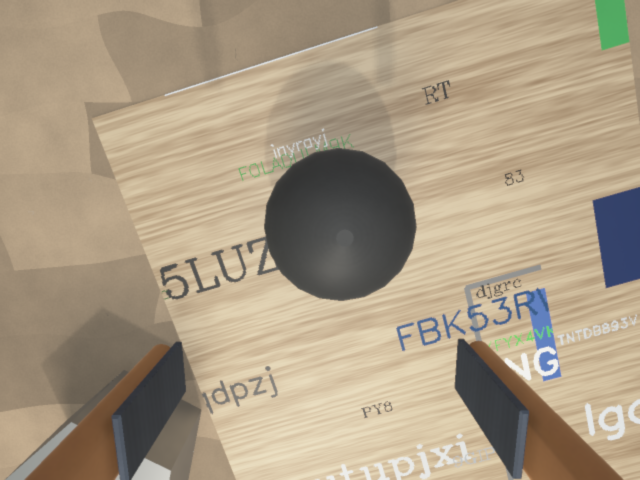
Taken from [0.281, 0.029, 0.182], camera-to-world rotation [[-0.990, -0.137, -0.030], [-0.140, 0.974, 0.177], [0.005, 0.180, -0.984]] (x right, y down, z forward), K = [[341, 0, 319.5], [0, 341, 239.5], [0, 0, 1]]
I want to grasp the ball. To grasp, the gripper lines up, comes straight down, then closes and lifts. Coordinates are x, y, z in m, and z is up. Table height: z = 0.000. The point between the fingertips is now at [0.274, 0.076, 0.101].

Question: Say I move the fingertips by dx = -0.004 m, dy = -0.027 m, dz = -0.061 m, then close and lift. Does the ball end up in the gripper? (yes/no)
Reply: yes

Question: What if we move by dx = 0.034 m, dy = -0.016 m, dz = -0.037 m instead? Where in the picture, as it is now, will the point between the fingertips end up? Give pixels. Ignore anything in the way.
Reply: [230, 255]

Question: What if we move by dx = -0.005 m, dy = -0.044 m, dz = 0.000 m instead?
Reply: [367, 196]
